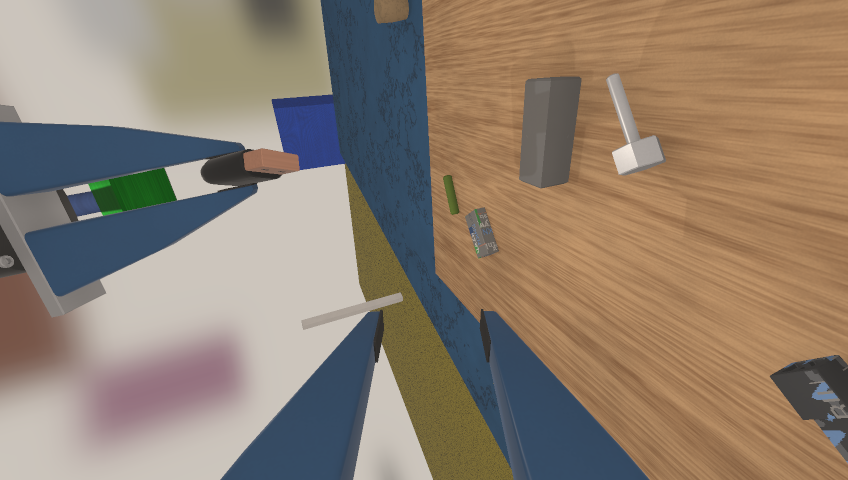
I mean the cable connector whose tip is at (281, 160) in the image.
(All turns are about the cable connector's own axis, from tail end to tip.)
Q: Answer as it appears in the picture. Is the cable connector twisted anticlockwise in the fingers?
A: No
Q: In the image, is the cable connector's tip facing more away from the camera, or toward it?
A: Toward
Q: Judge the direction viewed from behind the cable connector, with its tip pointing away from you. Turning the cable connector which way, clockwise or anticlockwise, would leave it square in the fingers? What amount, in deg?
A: Clockwise, 14.7°
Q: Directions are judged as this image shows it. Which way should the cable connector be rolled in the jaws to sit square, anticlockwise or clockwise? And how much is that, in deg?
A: Anticlockwise, 14.7°
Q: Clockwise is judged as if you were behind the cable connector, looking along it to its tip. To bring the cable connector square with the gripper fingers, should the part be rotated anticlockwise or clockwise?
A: Clockwise
